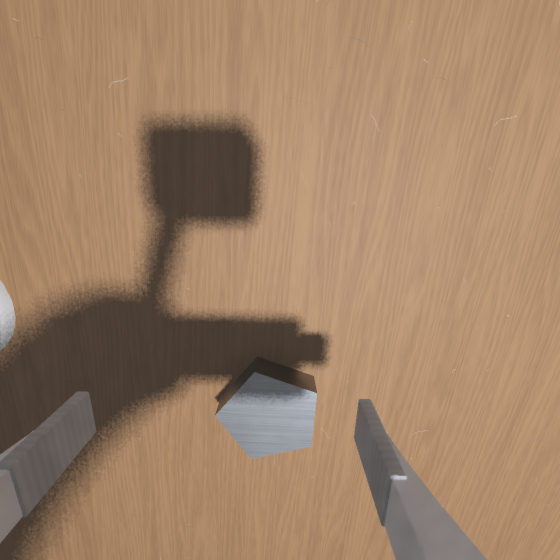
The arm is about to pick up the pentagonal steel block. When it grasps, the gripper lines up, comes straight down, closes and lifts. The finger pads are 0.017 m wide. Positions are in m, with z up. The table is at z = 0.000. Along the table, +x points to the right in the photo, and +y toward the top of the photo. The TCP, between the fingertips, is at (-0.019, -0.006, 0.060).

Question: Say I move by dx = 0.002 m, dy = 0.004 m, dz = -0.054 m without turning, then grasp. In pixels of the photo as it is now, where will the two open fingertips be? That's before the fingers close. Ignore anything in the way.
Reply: (156, 341) and (336, 346)

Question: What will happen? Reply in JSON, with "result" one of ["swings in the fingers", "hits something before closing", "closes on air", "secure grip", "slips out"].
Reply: {"result": "closes on air"}
